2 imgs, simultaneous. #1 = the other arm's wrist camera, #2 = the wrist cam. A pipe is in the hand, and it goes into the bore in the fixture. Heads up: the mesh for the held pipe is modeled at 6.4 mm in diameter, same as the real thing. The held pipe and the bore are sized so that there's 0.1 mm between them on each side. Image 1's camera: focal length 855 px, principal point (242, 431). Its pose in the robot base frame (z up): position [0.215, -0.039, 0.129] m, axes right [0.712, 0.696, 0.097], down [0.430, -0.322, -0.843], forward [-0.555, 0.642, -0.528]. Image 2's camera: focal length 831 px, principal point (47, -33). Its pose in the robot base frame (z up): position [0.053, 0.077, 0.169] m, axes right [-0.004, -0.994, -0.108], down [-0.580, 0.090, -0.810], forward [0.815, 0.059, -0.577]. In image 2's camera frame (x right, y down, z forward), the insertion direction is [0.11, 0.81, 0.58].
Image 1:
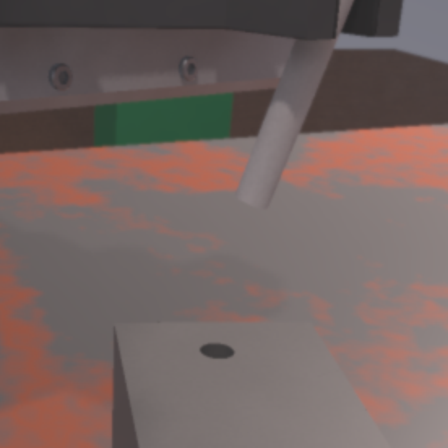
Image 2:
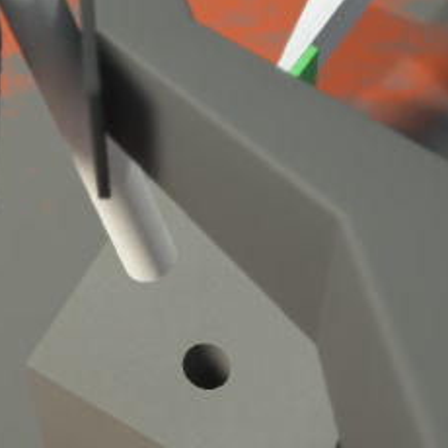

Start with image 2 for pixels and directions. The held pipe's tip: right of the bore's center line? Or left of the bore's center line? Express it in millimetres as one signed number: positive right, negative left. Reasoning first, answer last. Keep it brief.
Bottom at (150, 259), bore at (206, 365)
Gap along the axis ≈ 27.2 mm
Pushed straight in, it lands at (158, 379)
Its miss has a component of 48.9 px left
Scale that way ≈ 7.34 px/mm
Offset = 48.9 / 7.34 = 6.7 mm
Answer: -6.7
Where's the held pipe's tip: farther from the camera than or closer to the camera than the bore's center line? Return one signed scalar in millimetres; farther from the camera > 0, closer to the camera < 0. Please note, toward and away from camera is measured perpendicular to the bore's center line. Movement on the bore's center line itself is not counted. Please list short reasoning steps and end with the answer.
Image 2: bottom at (150, 259), bore at (206, 365)
Image 1: bottom at (251, 201), bore at (217, 350)
Let g be the gap along the axis, d the offset away from image 2's camera, and s the offset to the right in image 2
s ≈ -6.7 mm
In image 2 it looks 10.9 mm out along the axis: 0.48 g + 0.87 d + 0.05 s = 10.9
In image 1 it looks 26.9 mm out along the axis: 0.89 g - 0.34 d - 0.29 s = 26.9
Solving: g = 27.2 mm, d = -2.1 mm
Answer: -2.1
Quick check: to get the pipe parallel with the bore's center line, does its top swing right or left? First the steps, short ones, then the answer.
Bottom at (150, 259)
30 mm back along its center line: (60, 62)
If it were straight, that would be at (139, 73)
The difference has a component of 82.5 px left
At about 9.91 px/mm, that's 82.5 / 9.91 = 8.3 mm
Its top leans asin(8.3 / 30) = 16° that way, so its bottom points right
Answer: right
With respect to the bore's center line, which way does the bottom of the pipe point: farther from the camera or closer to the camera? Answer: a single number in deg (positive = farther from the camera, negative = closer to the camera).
-6
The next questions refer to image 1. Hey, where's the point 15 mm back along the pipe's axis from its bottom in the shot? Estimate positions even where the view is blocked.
(284, 119)
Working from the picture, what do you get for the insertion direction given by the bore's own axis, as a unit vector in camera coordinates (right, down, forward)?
[-0.10, 0.84, 0.53]
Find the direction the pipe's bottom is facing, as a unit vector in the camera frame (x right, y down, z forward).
[-0.37, 0.83, 0.41]
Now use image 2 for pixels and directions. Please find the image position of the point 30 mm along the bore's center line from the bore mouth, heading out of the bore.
(207, 229)
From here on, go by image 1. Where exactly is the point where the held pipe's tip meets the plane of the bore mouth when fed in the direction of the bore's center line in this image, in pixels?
(237, 338)
